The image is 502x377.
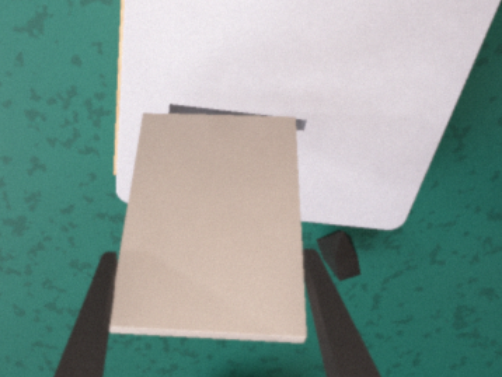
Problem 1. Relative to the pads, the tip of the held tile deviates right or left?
Right

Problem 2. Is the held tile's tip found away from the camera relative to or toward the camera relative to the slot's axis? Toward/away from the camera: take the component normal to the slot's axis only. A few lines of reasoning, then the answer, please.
Tip at x=218, y=118, slot at x=237, y=117
Gap along the axis ≈ 13.4 mm
Pushed straight in, it lands at x=215, y=102
Its miss has a component of 20.2 px toward the camera
Scale that way ≈ 3.29 px/mm
Offset = 20.2 / 3.29 = 6.1 mm
So: Toward

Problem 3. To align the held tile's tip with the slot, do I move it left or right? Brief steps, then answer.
Tip at x=218, y=118, slot at x=237, y=117
Gap along the axis ≈ 13.4 mm
Pushed straight in, it lands at x=215, y=102
Its miss has a component of 18.6 px left
Scale that way ≈ 3.41 px/mm
Offset = 18.6 / 3.41 = 5.5 mm
So: Right

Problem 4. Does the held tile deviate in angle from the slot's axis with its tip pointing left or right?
Right

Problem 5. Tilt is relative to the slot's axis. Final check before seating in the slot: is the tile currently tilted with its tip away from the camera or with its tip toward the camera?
It is tilted with its tip 22° toward the camera.

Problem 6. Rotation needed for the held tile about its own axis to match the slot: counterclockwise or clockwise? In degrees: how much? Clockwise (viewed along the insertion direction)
Clockwise, 8°

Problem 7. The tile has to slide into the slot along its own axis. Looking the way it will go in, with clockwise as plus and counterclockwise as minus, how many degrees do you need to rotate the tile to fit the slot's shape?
+8°
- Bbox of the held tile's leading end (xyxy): [142, 112, 295, 124]
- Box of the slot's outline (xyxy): [168, 103, 306, 130]
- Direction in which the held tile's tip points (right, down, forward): [0.07, -0.86, 0.51]
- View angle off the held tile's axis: 43°
